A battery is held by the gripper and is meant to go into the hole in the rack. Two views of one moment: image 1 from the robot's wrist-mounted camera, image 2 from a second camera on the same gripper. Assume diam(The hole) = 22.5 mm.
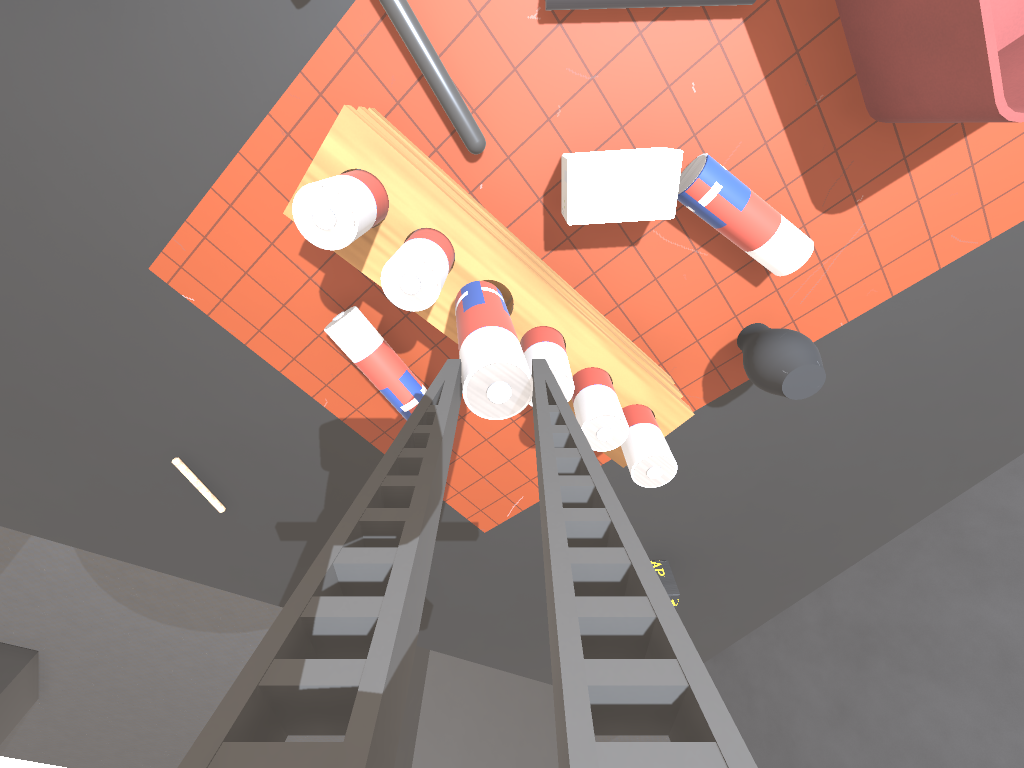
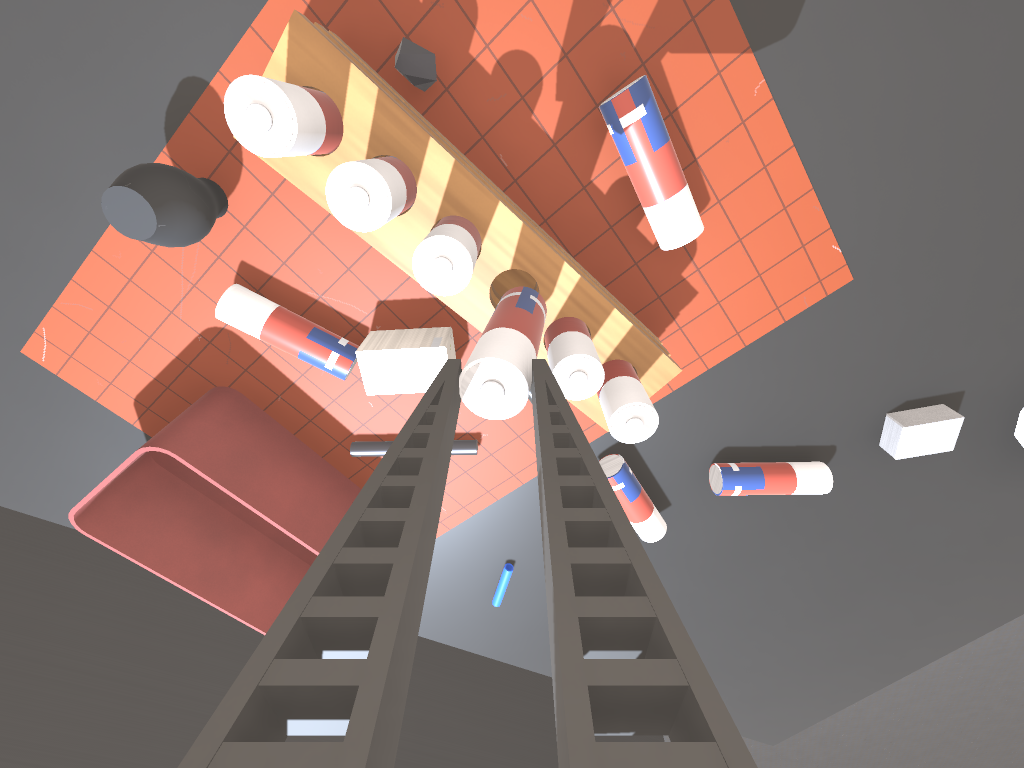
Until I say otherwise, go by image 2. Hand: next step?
Tilt the battery's tail end 8° to the right, pivoting on its tip. Shift the battery 3.3 mm to the left and 3.9 mm nearer to the camera. Then push it straight in.
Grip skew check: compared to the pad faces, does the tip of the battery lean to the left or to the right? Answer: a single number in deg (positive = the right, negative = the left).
8
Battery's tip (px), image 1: [479, 304]
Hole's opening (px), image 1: [488, 304]
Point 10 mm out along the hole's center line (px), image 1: [487, 312]
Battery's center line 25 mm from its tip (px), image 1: [484, 328]
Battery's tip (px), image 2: [522, 310]
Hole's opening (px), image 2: [514, 294]
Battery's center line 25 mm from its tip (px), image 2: [514, 332]
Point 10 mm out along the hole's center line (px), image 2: [514, 301]
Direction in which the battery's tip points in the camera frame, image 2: [0.14, -0.48, 0.86]
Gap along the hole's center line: 10.4 mm
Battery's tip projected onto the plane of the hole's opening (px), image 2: [522, 302]
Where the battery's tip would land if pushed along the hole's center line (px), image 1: [480, 296]
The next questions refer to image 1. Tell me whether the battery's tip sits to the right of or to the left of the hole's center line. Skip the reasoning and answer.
Left
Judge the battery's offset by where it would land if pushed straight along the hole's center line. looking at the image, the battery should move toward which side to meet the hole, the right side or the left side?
the right side
